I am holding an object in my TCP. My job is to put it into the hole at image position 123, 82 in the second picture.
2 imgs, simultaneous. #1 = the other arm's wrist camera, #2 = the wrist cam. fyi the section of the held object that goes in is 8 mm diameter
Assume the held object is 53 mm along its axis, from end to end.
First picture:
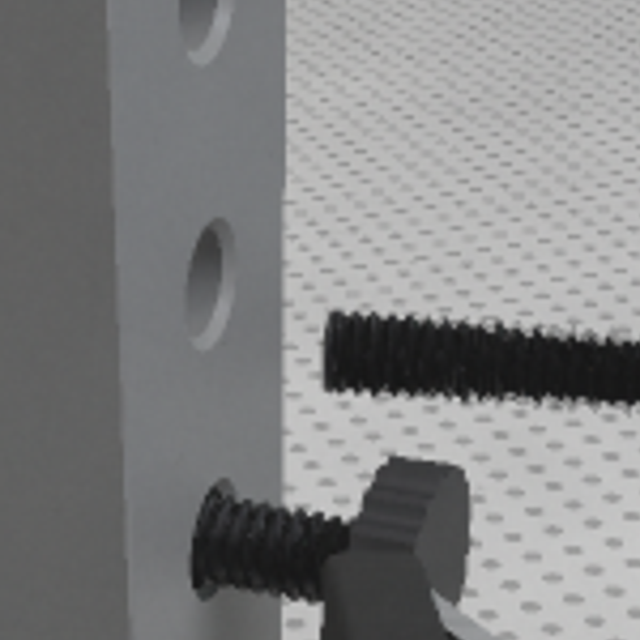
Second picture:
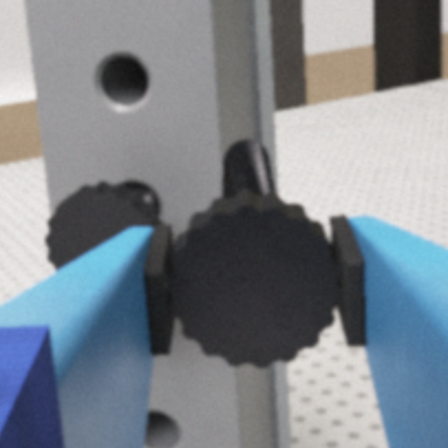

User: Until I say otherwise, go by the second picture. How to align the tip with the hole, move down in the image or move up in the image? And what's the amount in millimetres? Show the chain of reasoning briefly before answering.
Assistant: Tip at [246, 160], hole at [123, 82]
Gap along the axis ≈ 2.4 mm
Pushed straight in, it lands at [248, 157]
Its miss has a component of 68.4 px down in the image
Scale that way ≈ 5.65 px/mm
Offset = 68.4 / 5.65 = 12.1 mm
So: Up, 12.1 mm
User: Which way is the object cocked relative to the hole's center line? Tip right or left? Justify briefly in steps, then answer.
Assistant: Tip at [246, 160]
50 mm back along its center line: [253, 277]
If it were straight, that would be at [177, 278]
The difference has a component of 74.6 px right
At about 8.72 px/mm, that's 74.6 / 8.72 = 8.6 mm
Its rear end leans asin(8.6 / 50) = 10° that way, so its tip points left
So: Left
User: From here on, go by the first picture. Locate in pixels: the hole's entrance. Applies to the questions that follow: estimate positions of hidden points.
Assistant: [211, 284]
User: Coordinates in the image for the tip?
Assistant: [328, 350]
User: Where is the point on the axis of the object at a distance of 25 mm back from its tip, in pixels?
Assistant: [609, 371]
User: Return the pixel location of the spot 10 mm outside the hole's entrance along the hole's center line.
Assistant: [329, 300]
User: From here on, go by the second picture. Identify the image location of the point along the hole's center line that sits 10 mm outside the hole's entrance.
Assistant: [105, 93]
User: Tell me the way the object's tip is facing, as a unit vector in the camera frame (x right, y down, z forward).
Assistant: [0.06, -0.25, 0.97]
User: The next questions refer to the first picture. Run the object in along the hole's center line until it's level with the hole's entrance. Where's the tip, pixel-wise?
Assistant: [303, 347]
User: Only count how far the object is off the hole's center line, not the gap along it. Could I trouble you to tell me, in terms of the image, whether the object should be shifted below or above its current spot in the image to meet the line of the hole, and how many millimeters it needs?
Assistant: Above, 4.1 mm
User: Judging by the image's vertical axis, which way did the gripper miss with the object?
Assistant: Down
